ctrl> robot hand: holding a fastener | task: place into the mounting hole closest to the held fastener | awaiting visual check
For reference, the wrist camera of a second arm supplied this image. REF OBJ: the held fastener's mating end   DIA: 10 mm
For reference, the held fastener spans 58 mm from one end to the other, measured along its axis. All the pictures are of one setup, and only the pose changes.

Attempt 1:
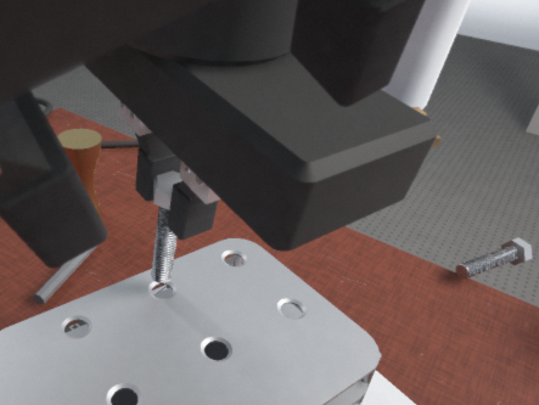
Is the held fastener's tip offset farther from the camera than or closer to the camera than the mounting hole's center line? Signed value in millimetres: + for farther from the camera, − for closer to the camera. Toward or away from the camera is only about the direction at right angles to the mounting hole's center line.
1.3
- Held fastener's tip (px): [161, 276]

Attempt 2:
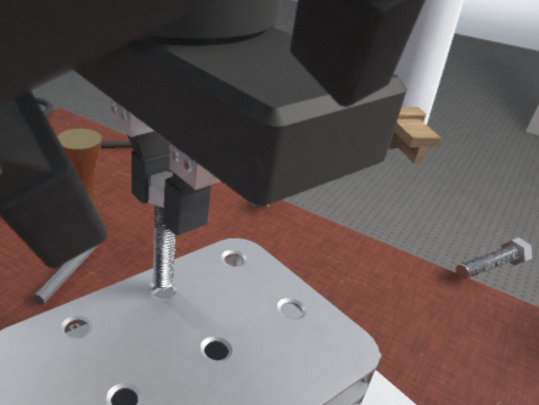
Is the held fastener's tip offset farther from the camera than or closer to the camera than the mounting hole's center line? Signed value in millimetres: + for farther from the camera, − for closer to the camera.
0.0
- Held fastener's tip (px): [162, 282]

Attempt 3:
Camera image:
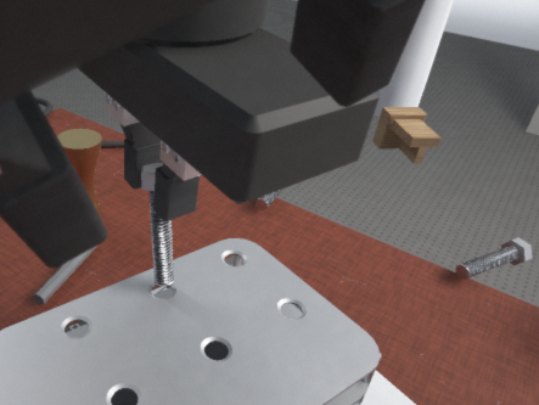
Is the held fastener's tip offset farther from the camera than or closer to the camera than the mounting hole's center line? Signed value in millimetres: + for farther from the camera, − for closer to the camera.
1.5
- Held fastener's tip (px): [164, 281]

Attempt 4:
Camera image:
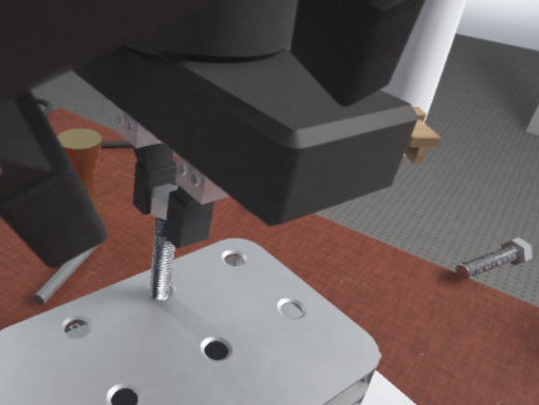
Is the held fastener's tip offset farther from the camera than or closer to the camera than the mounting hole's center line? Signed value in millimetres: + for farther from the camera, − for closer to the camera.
-3.6
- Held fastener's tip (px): [158, 294]

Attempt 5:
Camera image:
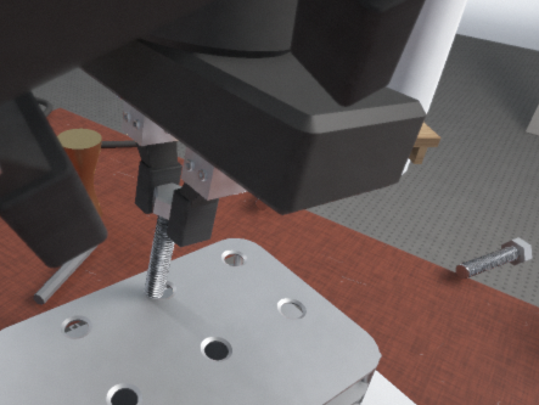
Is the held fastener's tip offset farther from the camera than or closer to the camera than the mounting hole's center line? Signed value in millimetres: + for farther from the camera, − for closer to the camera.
-2.6
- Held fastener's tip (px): [153, 291]
